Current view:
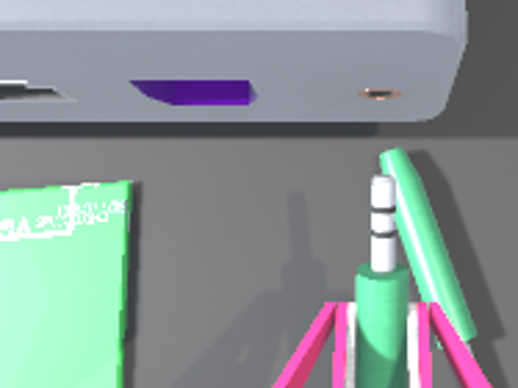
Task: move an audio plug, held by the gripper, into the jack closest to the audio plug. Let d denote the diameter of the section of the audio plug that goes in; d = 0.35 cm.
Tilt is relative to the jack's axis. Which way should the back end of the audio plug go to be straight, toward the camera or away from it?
Toward the camera, by 23°.
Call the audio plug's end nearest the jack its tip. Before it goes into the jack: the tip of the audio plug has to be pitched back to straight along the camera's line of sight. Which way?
Away from the lens
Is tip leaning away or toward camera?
toward
